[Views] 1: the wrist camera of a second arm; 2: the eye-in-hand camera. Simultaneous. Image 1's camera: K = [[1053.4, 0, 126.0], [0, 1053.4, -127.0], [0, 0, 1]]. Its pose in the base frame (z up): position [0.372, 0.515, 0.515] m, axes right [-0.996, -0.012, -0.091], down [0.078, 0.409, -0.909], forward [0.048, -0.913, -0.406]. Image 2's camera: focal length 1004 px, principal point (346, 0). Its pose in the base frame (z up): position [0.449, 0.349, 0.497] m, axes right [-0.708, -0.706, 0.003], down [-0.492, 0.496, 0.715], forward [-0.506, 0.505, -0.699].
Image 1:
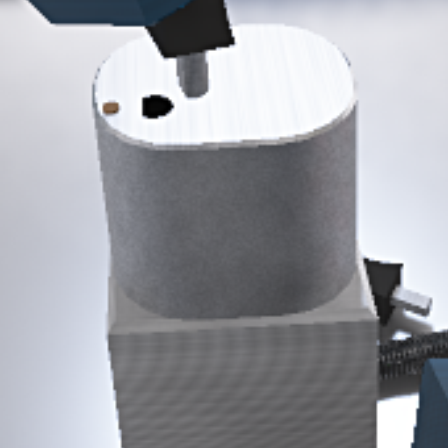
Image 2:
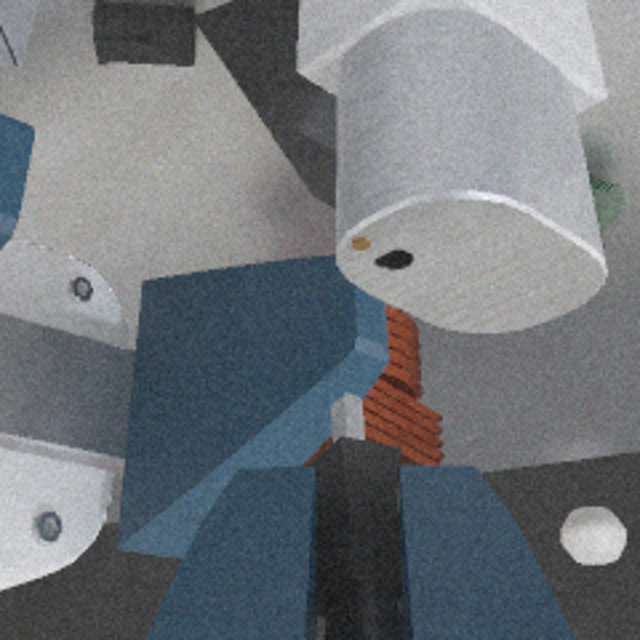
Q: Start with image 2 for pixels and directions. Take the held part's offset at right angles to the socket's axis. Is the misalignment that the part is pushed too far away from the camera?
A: Yes
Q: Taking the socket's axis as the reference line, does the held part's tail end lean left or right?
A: right
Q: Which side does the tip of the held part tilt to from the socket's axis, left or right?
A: left
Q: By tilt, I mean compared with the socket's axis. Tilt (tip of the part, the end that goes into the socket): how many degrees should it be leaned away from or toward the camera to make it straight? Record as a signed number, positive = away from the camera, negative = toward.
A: -4°
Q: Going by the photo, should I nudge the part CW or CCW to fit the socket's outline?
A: Nudge it 15° CW.
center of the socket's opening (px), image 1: (154, 106)
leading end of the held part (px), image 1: (191, 90)
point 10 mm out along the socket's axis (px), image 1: (147, 33)
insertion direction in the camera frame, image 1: [0.09, 0.91, 0.41]
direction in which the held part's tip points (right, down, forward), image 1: [0.09, 0.95, 0.31]
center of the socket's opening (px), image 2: (393, 259)
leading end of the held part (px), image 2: (345, 401)
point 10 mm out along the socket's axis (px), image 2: (397, 348)
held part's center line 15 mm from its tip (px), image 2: (356, 547)
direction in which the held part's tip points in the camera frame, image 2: [-0.07, -0.66, 0.75]
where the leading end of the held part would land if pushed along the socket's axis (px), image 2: (345, 311)
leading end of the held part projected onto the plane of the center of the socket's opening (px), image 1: (198, 172)
